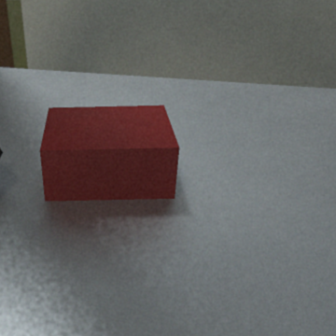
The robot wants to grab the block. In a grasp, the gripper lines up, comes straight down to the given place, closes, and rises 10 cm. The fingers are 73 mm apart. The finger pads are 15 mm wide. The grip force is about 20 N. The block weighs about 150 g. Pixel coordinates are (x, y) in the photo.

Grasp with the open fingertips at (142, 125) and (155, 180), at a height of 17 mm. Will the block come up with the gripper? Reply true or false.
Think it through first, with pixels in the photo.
Way in: clear.
The fingers overlap it by 17 mm from their tips.
Width at the pads: 61 mm
Once gripped, the pads press on it head-on.
Weight: about 150 g
Center of mass: (107, 150), 26 mm horizontally from the middle of where it's gripped
The pads can hold that.
Answer: true
